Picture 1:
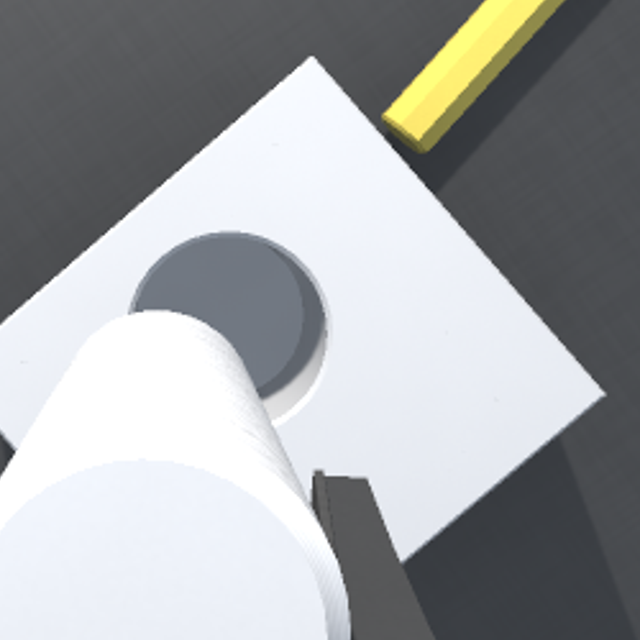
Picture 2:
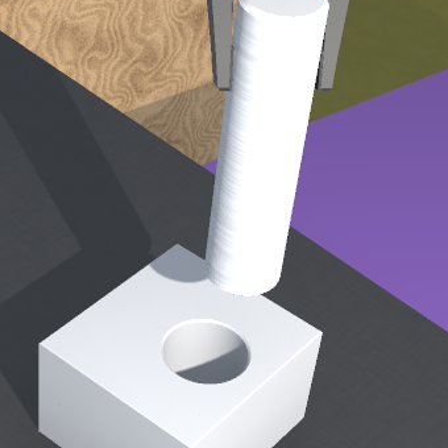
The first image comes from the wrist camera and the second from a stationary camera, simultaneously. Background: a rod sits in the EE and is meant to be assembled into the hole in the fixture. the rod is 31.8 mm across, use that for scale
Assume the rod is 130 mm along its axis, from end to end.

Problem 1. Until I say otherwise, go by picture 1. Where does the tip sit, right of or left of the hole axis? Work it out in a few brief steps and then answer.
Tip at (157, 405), hole at (229, 334)
Gap along the axis ≈ 36.6 mm
Pushed straight in, it lands at (158, 379)
Its miss has a component of 70.4 px left
Scale that way ≈ 5.29 px/mm
Offset = 70.4 / 5.29 = 13.3 mm
Final answer: Left
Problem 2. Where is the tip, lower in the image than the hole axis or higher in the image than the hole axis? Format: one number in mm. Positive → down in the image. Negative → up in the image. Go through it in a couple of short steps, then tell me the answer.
Tip at (157, 405), hole at (229, 334)
Gap along the axis ≈ 36.6 mm
Pushed straight in, it lands at (158, 379)
Its miss has a component of 44.9 px down in the image
Scale that way ≈ 5.26 px/mm
Offset = 44.9 / 5.26 = 8.5 mm
Final answer: 8.5
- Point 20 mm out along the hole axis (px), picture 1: (233, 344)
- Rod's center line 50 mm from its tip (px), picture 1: (154, 458)
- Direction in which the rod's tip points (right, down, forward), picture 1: [0.06, -0.03, 1.00]
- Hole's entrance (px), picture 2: (205, 350)
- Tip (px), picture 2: (241, 272)
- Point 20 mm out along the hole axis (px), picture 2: (210, 317)
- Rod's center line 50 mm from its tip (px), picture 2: (256, 177)
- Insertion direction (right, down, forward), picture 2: [-0.09, 0.72, 0.68]
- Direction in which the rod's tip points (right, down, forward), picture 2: [-0.09, 0.72, 0.68]
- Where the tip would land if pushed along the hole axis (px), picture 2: (232, 334)
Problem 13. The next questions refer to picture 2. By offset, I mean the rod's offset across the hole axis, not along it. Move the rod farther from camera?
No
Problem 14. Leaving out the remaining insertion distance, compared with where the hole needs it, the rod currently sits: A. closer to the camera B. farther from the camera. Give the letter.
B
